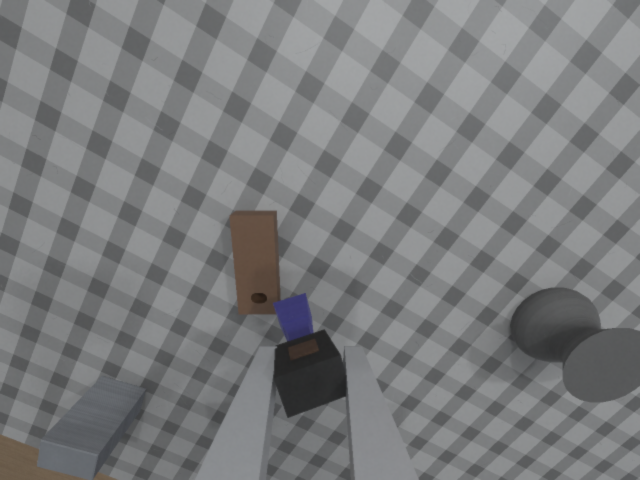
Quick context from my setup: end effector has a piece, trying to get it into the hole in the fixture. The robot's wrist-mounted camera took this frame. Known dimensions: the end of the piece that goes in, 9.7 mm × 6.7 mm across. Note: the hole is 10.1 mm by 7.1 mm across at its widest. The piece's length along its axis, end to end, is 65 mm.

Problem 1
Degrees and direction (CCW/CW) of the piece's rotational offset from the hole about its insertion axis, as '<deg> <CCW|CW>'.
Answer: 12 CCW
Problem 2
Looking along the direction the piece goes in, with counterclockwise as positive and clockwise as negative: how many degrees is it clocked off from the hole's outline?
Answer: 12°
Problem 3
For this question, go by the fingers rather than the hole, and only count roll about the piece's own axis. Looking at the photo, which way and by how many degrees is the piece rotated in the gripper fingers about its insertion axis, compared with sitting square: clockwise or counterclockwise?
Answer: counterclockwise, 12°
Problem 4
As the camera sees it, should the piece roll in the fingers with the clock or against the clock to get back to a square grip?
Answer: with the clock
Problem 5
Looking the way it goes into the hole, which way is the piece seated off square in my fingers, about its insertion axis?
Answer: Counterclockwise
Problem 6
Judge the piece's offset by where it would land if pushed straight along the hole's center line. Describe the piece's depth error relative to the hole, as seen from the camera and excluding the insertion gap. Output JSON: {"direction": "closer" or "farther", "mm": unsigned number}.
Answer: {"direction": "closer", "mm": 9}
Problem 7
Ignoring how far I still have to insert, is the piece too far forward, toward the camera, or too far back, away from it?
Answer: It's too far forward.
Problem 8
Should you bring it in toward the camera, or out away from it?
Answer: Out away from it
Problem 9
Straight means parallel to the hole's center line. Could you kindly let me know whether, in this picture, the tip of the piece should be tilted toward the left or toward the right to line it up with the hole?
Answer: The tip should be tilted toward the right.
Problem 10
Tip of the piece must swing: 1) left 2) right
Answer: 2
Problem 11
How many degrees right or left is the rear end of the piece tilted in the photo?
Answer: 13° right.
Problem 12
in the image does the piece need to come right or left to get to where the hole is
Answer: left
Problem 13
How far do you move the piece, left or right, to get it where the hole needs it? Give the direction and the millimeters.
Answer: 19 mm left
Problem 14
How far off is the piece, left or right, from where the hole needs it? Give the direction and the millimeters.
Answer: 19 mm right
